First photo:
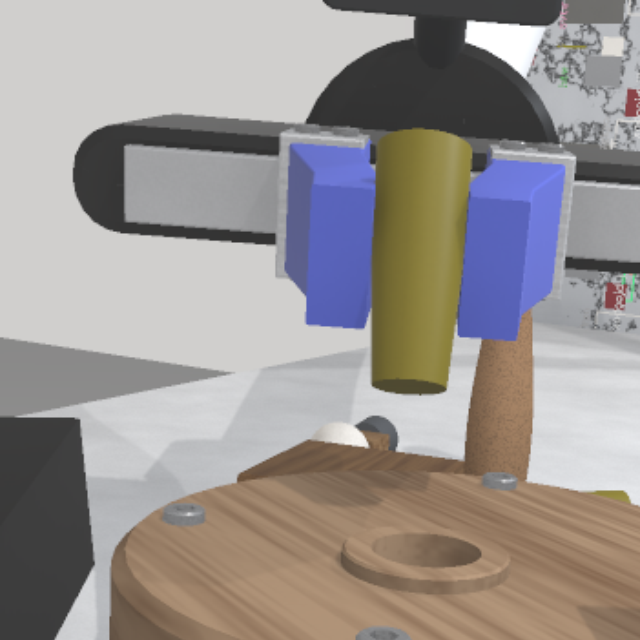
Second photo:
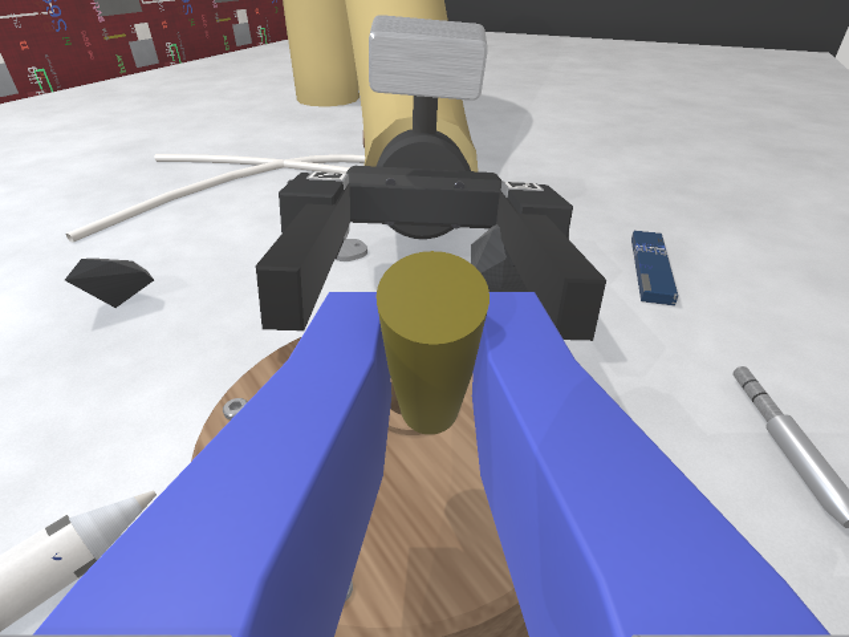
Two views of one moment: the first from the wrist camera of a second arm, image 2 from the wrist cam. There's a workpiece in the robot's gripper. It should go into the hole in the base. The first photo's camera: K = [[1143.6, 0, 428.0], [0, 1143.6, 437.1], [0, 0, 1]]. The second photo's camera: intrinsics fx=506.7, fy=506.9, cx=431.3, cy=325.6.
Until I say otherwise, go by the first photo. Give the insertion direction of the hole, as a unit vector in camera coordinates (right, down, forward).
[-0.07, 0.98, 0.21]
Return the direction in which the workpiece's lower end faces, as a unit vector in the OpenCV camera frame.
[-0.06, 0.98, -0.17]
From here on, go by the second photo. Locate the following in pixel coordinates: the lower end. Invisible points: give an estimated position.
(429, 406)
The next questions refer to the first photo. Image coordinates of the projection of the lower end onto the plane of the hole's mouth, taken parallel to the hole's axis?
(400, 504)
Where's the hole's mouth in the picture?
(426, 549)
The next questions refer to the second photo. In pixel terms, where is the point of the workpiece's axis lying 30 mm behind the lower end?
(431, 331)
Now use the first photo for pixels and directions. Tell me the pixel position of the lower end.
(409, 387)
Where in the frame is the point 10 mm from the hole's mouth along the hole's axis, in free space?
(431, 481)
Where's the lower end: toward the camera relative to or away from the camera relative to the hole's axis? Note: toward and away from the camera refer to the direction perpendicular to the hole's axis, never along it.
Away
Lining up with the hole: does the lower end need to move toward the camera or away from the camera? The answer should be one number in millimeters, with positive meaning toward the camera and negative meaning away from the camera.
23
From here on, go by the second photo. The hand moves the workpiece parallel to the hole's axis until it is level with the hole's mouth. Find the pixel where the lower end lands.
(429, 466)
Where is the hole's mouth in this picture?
(413, 394)
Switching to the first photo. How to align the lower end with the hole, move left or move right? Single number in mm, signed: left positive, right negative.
-4
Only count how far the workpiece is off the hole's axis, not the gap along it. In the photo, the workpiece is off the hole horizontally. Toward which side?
The left side
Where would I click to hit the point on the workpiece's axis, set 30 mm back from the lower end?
(420, 206)
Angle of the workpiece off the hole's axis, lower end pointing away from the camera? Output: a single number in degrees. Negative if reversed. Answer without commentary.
-21
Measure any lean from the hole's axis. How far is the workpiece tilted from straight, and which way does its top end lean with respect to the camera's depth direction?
21 degrees, top end away from the camera
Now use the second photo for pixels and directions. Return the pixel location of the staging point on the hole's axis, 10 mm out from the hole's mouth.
(412, 365)
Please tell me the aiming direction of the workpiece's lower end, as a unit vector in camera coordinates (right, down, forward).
[-0.01, 0.52, 0.85]
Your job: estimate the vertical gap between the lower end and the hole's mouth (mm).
19 mm
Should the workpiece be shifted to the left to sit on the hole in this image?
Yes
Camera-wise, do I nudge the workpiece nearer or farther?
farther
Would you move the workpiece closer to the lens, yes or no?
No
